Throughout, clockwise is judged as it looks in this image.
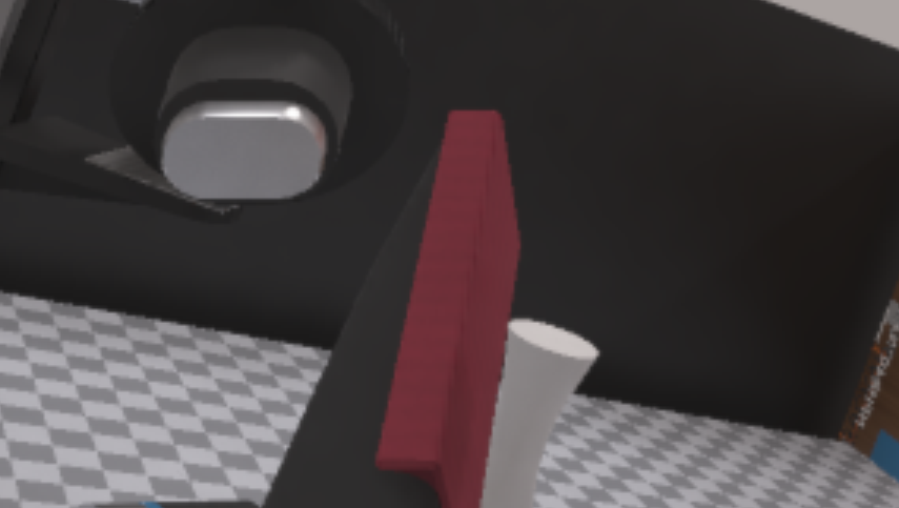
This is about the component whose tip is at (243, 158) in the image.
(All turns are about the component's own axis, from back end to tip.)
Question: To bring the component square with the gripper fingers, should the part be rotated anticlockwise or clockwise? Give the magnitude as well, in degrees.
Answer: clockwise, 20 deg
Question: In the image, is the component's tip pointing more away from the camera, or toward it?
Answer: toward
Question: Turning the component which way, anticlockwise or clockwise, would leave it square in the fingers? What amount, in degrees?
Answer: clockwise, 20 deg
